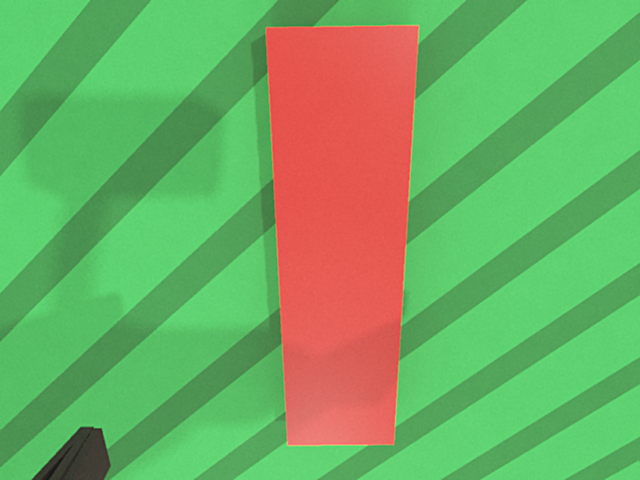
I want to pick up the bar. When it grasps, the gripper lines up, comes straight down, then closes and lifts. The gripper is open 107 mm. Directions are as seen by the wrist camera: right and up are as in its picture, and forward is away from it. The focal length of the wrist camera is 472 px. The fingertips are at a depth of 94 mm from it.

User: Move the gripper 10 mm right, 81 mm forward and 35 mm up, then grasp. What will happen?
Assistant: It's held firmly, and lifts cleanly.
